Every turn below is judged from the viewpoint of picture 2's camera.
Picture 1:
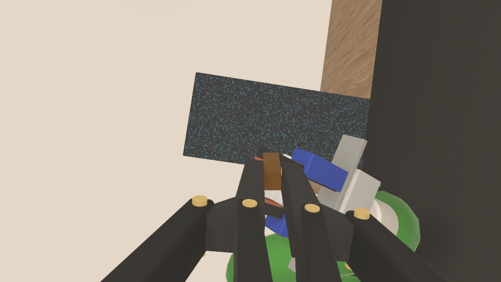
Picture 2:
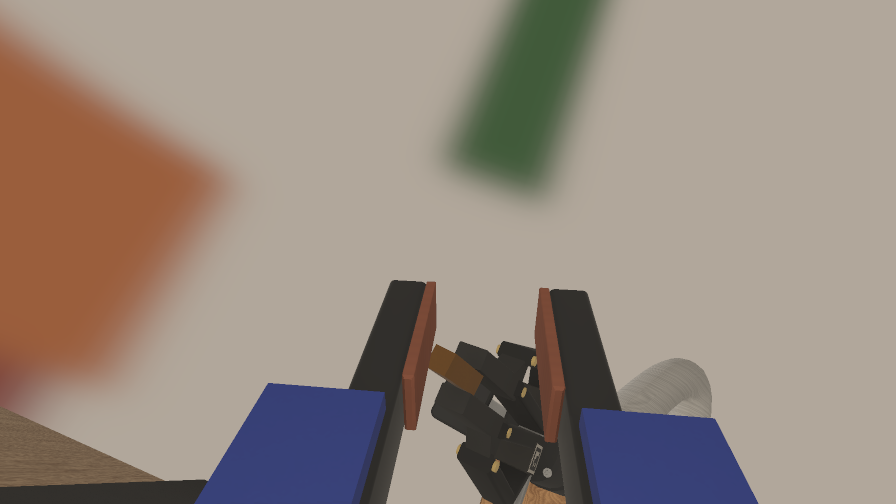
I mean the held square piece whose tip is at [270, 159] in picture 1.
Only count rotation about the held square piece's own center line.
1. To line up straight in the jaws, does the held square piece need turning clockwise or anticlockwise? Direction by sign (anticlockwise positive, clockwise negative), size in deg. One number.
5.7

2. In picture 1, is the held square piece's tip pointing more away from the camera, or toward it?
Away

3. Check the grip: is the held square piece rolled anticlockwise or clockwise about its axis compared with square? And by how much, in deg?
Clockwise, 5.7°
